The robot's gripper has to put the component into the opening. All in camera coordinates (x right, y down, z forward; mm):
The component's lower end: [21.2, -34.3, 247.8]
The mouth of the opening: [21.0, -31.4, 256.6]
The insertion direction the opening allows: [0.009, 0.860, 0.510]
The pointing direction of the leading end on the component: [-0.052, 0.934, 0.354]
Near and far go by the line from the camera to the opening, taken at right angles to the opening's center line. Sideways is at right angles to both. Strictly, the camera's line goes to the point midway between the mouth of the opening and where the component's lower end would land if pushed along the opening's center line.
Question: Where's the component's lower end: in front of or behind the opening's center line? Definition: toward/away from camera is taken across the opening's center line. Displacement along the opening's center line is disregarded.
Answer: in front
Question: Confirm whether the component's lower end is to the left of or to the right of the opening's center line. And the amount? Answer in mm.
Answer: 0.8 mm right
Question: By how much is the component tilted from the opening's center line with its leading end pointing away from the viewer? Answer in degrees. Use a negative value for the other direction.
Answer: -10
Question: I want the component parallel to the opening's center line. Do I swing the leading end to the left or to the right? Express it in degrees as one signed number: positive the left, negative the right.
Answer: -3
